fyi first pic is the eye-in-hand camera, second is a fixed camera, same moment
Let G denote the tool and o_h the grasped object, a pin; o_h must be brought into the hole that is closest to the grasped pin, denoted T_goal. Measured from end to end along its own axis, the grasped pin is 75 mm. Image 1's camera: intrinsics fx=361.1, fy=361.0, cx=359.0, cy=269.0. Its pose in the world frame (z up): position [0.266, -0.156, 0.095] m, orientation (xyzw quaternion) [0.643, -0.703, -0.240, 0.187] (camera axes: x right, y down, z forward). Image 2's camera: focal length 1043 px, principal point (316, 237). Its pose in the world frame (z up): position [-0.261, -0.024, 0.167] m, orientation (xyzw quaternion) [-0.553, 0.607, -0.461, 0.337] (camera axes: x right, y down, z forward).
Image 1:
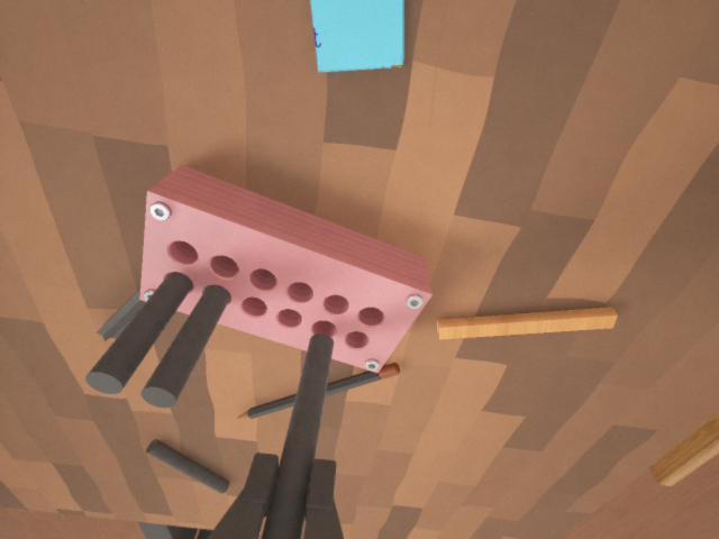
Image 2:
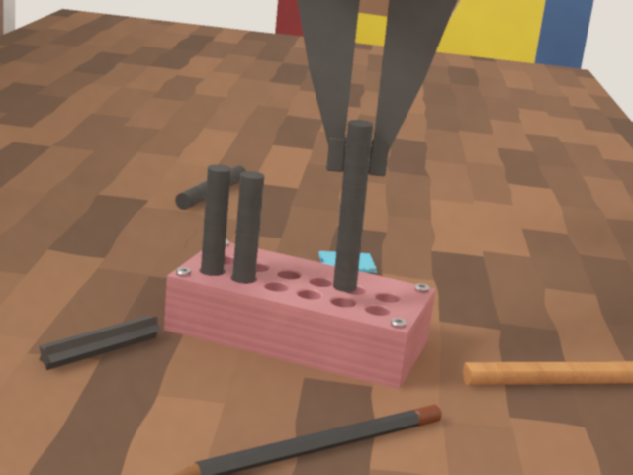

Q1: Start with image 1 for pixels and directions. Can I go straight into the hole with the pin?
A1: Yes. It's lined up and straight, so push it straight in.
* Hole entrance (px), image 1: (323, 330)
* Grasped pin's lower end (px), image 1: (321, 342)
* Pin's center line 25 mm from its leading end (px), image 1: (311, 391)
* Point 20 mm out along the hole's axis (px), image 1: (317, 366)
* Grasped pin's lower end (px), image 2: (345, 287)
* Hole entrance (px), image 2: (343, 301)
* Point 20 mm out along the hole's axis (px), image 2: (348, 260)
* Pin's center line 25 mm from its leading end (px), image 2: (350, 234)
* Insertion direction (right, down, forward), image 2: [-0.10, 0.93, 0.35]
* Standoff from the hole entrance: 7 mm
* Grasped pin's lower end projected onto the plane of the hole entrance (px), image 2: (343, 301)
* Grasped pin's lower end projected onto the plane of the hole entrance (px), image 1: (323, 330)
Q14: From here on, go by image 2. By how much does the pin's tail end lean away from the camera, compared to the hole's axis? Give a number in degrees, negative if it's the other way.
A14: -0.7
